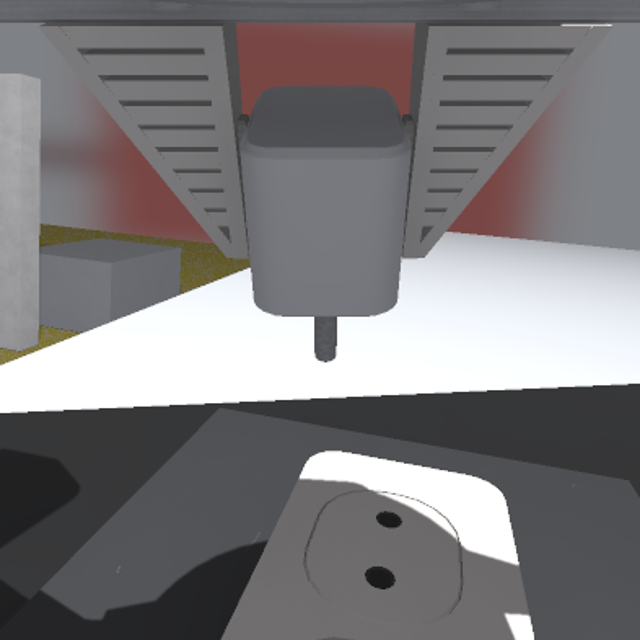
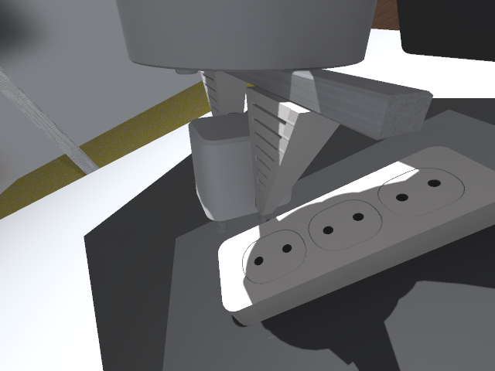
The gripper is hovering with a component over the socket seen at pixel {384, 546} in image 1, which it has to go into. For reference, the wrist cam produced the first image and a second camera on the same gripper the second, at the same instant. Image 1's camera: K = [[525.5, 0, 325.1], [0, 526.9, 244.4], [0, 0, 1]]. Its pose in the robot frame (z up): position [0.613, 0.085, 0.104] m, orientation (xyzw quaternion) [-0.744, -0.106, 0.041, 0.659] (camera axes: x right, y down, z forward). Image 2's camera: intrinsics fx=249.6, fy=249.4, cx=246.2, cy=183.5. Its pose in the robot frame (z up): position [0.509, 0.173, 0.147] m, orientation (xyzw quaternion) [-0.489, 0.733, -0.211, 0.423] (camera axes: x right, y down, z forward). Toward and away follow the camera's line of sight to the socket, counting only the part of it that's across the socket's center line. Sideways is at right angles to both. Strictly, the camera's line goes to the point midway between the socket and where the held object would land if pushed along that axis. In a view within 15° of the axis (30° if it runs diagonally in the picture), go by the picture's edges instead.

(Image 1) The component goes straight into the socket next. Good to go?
Not yet. Tilt the component's upper end 25° to the far side, pivoting on its tip. Turn it 13° clockwise, as seen from its upper end. Shift the component 17.2 mm right and 2.9 mm to the near side. Then guide it straight in.
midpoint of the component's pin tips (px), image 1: [325, 325]
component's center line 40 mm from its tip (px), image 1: [325, 151]
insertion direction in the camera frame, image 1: [-0.08, 0.99, 0.13]
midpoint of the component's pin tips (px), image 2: [243, 225]
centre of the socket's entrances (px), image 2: [272, 254]
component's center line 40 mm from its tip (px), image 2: [242, 142]
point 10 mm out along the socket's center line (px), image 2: [266, 245]
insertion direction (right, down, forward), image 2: [0.41, 0.72, 0.55]
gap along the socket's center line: 47.5 mm
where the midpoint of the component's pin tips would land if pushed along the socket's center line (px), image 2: [279, 279]
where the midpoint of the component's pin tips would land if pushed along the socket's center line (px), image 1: [309, 526]

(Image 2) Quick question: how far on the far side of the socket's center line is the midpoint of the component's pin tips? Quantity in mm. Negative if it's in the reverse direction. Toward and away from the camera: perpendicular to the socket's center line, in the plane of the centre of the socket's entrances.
-16.8
